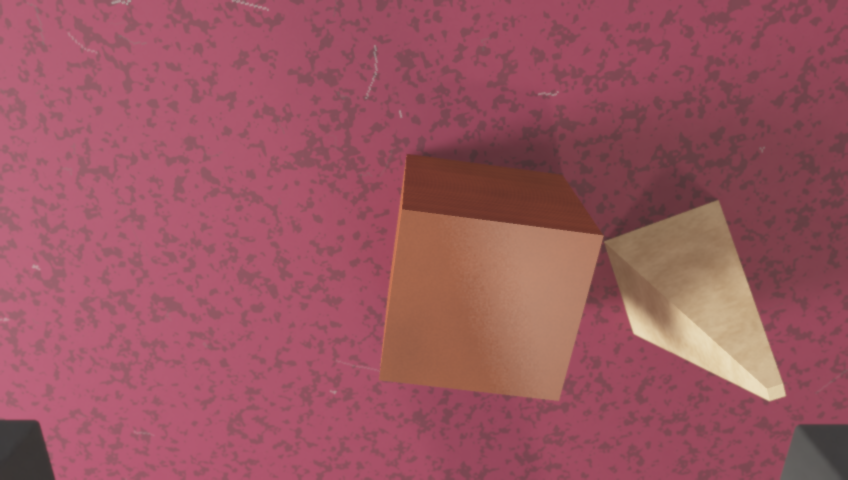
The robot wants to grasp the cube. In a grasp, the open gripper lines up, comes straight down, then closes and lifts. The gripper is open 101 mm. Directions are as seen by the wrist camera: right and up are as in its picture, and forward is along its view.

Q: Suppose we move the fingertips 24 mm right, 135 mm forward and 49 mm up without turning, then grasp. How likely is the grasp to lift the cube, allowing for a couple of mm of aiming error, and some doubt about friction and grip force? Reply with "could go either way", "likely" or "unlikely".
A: likely

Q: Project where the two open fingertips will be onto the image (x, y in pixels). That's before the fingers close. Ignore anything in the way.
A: (346, 195) and (633, 197)
